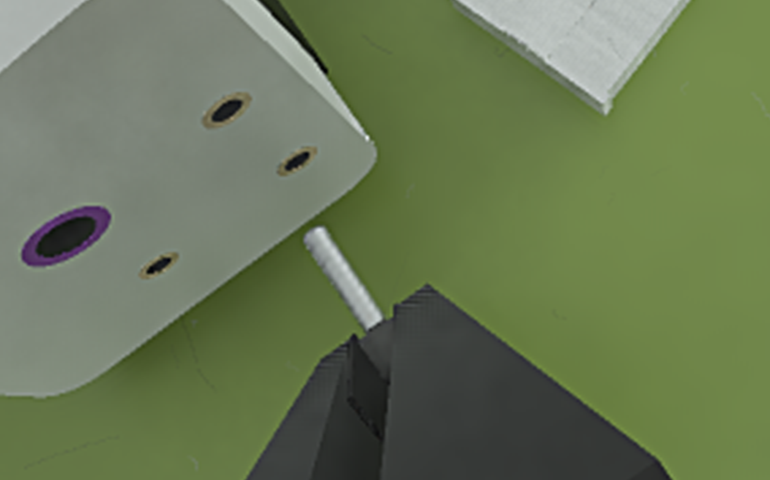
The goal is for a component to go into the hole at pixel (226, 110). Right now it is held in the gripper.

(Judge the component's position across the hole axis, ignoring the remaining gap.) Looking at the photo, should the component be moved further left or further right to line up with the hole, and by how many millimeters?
Further left, 1 mm
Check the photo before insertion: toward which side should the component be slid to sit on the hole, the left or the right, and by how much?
The left, 1 mm
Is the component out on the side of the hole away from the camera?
Yes
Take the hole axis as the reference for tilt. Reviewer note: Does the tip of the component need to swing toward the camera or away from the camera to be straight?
The tip needs to swing 5.6° away from the camera.
